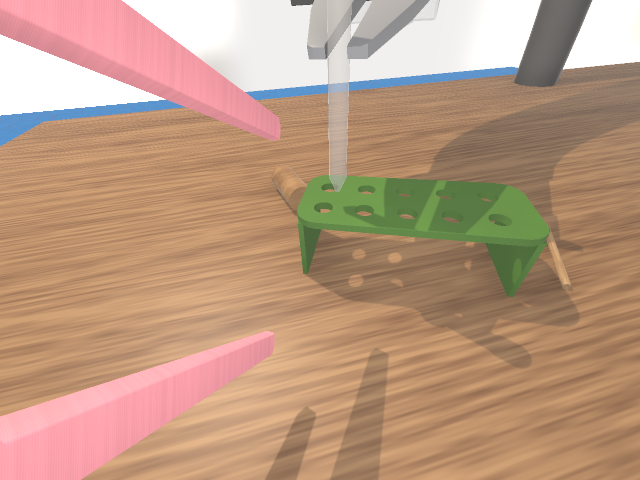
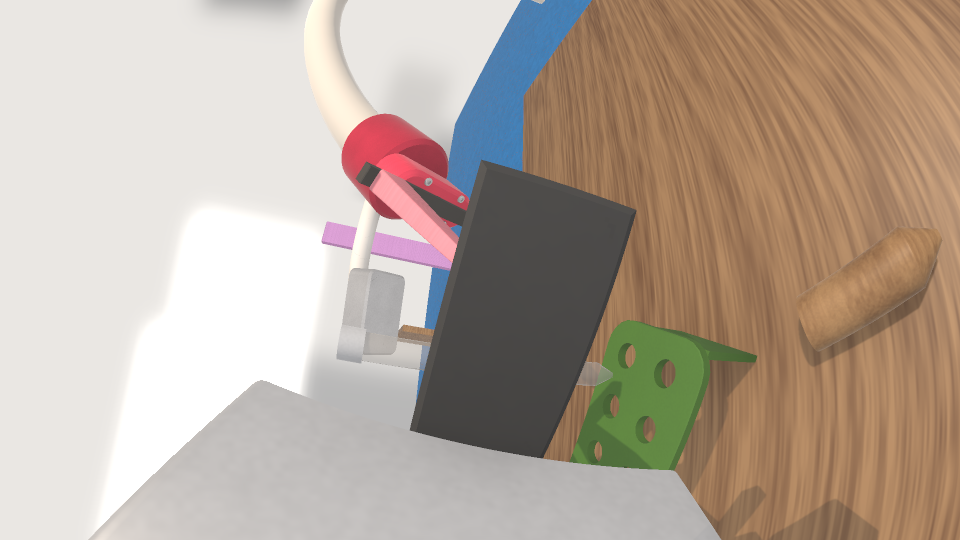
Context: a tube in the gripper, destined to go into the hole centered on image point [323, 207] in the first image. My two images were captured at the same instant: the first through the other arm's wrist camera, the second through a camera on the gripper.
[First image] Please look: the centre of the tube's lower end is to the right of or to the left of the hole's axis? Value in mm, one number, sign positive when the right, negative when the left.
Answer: 7.9

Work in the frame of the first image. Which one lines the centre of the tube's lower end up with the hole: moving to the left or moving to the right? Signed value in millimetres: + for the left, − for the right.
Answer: 7.9

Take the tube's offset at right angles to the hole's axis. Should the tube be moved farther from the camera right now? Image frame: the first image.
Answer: No

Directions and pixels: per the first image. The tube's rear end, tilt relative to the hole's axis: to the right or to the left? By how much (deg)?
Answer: 0°

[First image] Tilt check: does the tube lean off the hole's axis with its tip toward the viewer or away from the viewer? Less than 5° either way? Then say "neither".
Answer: neither

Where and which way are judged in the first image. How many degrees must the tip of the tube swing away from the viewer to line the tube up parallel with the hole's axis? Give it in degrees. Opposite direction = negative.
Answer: -1
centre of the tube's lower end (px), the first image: x=337, y=190
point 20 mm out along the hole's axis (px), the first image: x=322, y=173
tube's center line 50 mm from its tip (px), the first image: x=338, y=86
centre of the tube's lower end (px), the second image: x=611, y=375
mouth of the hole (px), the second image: x=626, y=355
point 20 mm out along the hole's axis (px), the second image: x=588, y=351
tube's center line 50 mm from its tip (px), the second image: x=490, y=364
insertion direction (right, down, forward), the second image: [0.93, 0.20, 0.31]
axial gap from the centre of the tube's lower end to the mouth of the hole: 8.7 mm
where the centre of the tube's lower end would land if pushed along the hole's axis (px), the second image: x=627, y=375
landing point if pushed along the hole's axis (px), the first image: x=337, y=204

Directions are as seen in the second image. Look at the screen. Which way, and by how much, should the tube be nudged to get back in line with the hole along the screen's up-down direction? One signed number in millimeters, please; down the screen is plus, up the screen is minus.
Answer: -8.1 mm

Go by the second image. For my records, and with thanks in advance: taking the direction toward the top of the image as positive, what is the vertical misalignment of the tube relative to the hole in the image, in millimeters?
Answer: -8.1 mm

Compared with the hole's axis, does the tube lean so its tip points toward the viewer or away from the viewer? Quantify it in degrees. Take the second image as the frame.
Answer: toward, 1°

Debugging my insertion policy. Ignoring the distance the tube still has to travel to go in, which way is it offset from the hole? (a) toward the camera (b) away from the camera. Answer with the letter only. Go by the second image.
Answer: a
